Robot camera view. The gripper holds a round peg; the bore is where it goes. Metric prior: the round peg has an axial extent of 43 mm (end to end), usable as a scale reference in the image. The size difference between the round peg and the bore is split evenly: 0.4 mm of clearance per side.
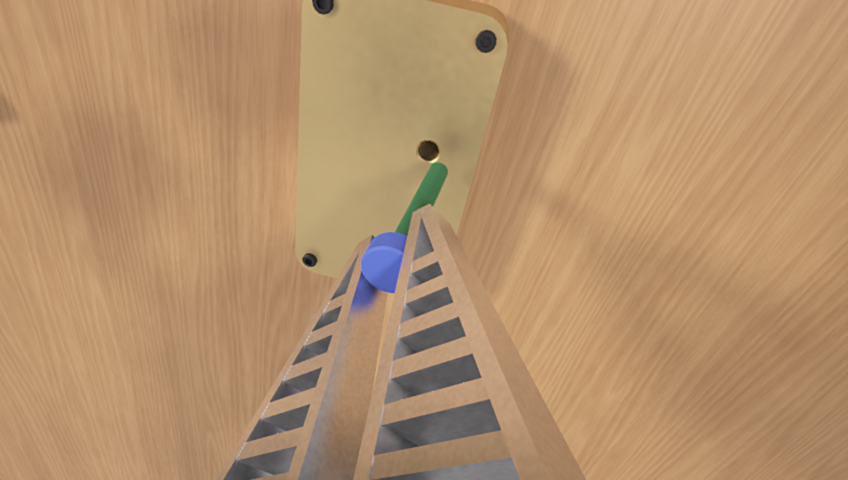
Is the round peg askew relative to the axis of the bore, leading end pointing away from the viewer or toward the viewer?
Toward
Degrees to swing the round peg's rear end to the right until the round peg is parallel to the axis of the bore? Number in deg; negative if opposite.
+3.2
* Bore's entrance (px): (428, 151)
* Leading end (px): (438, 170)
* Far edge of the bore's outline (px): (424, 160)
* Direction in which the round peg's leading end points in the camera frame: [0.25, -0.56, 0.79]
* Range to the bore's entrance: 12.8 cm
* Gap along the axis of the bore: 8.3 mm
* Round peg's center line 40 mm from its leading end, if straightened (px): (408, 256)
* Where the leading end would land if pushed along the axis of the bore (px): (443, 158)
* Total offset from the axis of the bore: 4.6 mm
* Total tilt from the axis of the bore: 4.8°
